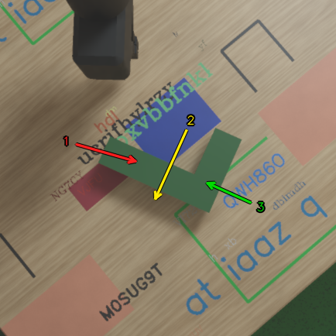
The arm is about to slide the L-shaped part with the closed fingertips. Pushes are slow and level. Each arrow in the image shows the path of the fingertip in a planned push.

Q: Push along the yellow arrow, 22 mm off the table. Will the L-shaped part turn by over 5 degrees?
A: Yes
